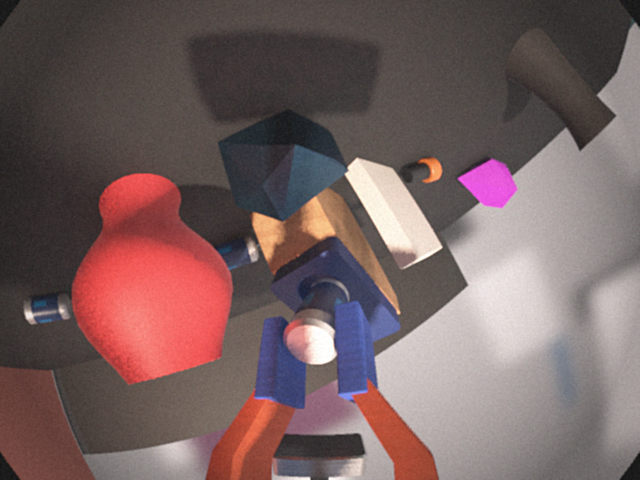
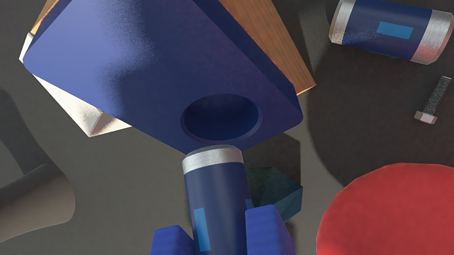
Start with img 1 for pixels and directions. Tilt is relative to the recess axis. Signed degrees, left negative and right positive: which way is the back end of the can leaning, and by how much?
-8°
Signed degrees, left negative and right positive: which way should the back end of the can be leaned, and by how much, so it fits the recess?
+8°
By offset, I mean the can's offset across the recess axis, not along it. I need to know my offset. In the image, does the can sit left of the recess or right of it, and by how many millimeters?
Right of it, 4.4 mm
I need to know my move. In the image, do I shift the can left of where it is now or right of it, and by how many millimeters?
Left of it, 4.4 mm
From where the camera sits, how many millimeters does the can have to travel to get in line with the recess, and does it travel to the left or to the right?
4.4 mm, to the left
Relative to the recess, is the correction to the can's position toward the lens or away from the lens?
Away from the lens
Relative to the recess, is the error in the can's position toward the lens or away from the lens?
Toward the lens
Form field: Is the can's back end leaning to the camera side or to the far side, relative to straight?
The back end leans 18° to the camera side.
